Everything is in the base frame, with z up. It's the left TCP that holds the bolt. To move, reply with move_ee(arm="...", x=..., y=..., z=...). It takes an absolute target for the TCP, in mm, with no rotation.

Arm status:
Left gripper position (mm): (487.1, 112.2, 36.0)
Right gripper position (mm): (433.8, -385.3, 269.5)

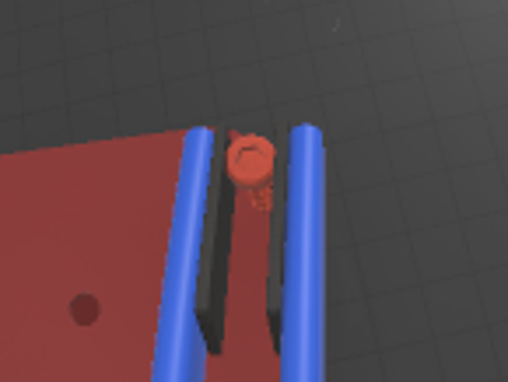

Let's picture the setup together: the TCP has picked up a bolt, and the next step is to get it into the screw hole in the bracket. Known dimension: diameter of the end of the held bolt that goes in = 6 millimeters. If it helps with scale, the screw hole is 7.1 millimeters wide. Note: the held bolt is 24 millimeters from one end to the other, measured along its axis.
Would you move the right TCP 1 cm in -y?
move_ee(arm="right", x=433.8, y=-395.3, z=269.5)
